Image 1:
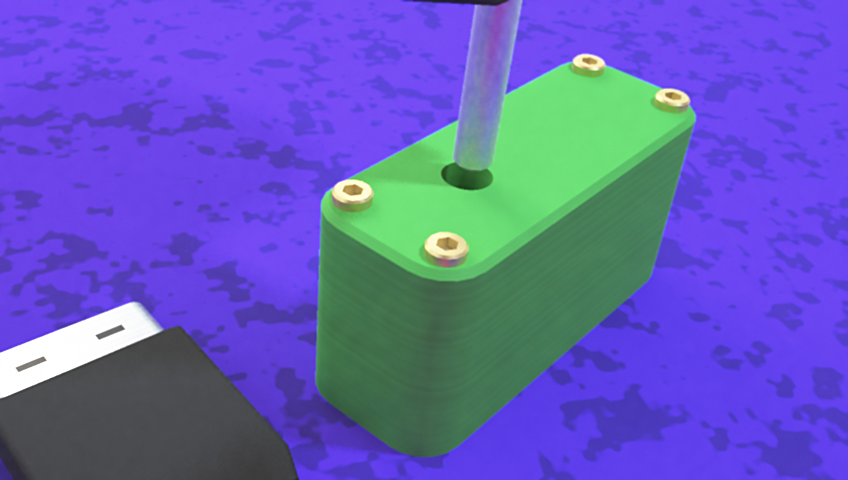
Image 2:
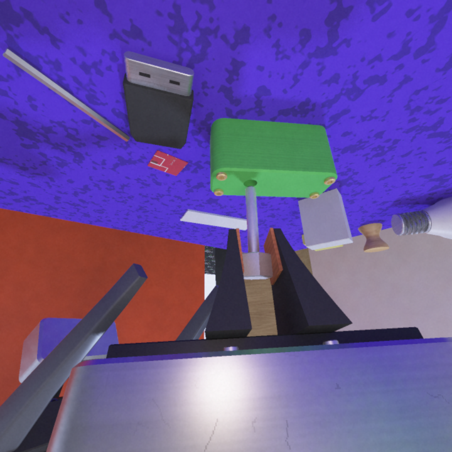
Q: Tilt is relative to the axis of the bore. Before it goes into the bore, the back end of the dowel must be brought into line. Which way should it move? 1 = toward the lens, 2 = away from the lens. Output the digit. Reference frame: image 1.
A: 2

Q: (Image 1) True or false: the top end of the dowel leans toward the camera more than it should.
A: True
